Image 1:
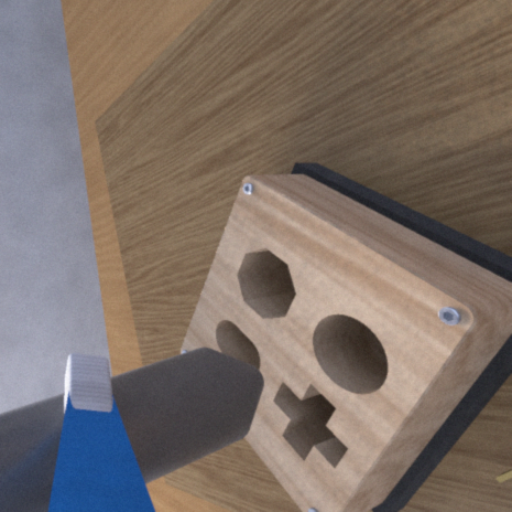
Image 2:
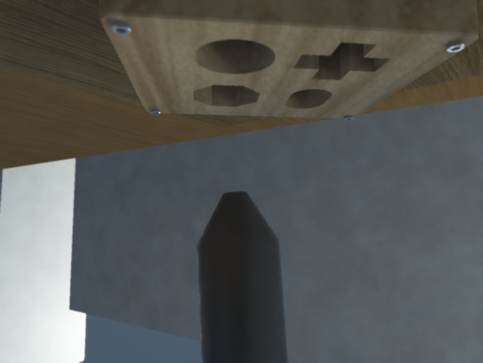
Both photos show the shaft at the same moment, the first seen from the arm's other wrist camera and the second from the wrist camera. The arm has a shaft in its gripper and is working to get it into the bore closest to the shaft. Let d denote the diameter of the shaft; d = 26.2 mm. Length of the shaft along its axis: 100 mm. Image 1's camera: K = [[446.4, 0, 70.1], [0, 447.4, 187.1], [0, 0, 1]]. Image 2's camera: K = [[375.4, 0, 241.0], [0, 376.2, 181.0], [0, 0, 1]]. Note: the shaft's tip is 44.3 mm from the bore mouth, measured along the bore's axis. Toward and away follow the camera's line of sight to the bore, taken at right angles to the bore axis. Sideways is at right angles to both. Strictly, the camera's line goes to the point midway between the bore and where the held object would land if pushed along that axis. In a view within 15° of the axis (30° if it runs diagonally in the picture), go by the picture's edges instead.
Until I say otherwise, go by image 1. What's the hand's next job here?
Tilt the shaft's back end 4° up in the image, pivoting on its leading end. Shift the shaft 0.001 m down in the image and 0.001 m closer to the camera. Then slide it straight in.
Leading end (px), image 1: [254, 377]
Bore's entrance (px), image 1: [347, 353]
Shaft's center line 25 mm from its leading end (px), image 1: [192, 402]
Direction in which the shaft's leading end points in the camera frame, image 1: [0.89, -0.10, 0.44]
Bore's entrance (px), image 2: [234, 58]
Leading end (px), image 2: [235, 192]
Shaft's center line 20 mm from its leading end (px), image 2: [238, 256]
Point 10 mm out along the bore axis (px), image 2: [234, 88]
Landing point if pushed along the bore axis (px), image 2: [235, 59]
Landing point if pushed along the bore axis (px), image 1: [344, 351]
